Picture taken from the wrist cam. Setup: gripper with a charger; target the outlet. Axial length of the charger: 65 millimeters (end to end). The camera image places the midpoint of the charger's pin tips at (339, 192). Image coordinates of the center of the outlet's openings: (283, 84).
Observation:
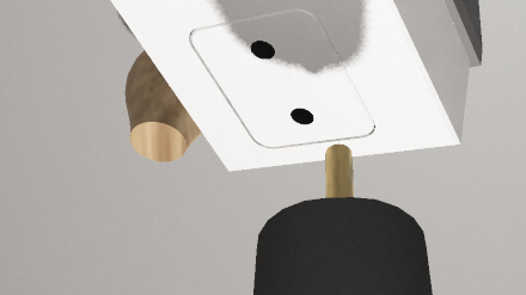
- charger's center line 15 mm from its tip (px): (341, 264)
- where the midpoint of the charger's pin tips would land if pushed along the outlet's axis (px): (366, 78)
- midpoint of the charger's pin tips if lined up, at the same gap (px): (246, 193)
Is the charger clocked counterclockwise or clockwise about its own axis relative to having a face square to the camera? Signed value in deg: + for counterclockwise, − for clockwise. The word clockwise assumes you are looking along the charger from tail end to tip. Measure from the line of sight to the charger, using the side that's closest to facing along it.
0.0
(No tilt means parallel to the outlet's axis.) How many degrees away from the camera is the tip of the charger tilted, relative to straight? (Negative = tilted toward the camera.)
8.2°
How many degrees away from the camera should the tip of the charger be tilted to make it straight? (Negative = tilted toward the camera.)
-8.2°
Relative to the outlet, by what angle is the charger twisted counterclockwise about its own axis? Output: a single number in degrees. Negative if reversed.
-21.5
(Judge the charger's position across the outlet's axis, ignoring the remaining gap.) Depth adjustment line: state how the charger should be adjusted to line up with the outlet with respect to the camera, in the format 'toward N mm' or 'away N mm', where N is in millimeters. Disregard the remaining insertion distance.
away 8.3 mm
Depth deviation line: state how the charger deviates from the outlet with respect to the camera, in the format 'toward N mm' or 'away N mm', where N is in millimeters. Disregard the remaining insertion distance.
toward 8.3 mm
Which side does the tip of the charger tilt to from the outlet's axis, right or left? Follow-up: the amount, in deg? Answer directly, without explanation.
left, 10.6 degrees
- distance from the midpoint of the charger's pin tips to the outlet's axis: 17.6 mm
